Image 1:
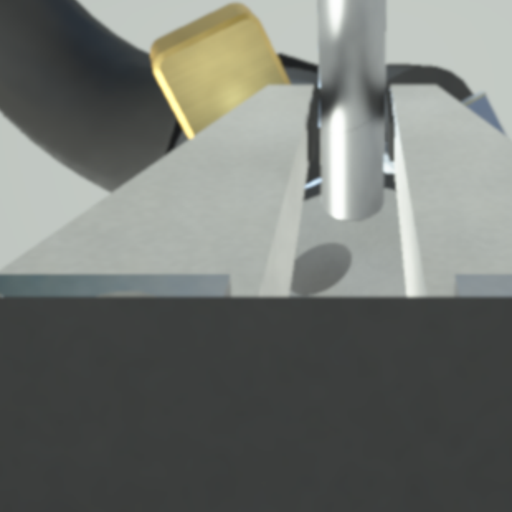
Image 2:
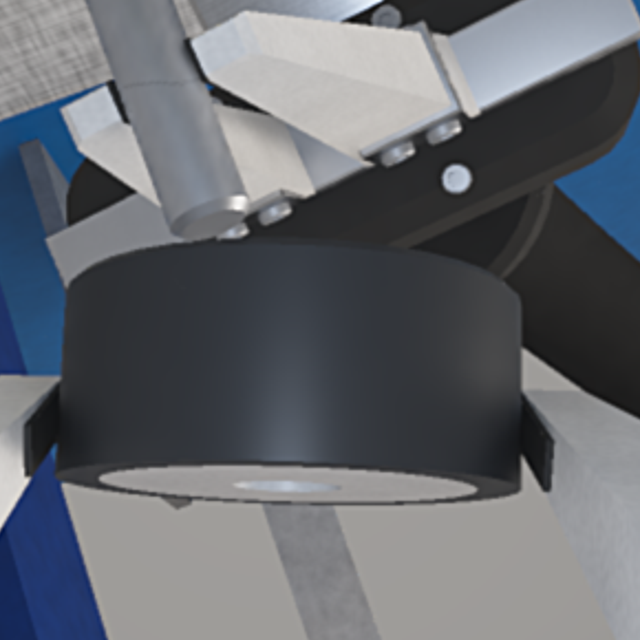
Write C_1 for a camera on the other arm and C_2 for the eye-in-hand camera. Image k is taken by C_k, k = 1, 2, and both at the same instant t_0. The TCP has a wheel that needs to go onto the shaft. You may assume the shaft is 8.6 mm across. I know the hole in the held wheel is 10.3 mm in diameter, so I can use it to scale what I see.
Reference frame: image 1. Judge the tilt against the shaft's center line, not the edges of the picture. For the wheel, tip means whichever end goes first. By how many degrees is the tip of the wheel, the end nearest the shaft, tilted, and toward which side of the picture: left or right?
21.6° to the left
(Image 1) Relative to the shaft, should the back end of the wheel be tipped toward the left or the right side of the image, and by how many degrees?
Toward the left side, 21.6 degrees
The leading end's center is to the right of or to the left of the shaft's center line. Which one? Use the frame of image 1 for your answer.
left
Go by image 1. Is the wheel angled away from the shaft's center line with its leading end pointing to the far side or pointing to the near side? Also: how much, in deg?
near side, 4.3 degrees
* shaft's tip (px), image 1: [352, 207]
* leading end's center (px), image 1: [318, 268]
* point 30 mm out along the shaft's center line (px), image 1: [353, 372]
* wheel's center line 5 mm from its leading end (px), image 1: [331, 292]
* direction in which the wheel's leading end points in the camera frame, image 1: [-0.37, -0.79, -0.49]
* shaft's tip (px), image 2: [213, 225]
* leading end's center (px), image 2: [293, 299]
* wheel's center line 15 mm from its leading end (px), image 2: [288, 452]
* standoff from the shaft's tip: 10.4 mm
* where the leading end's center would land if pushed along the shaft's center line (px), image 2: [256, 204]
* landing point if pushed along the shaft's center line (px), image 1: [317, 207]
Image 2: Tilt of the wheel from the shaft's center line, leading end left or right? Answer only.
right
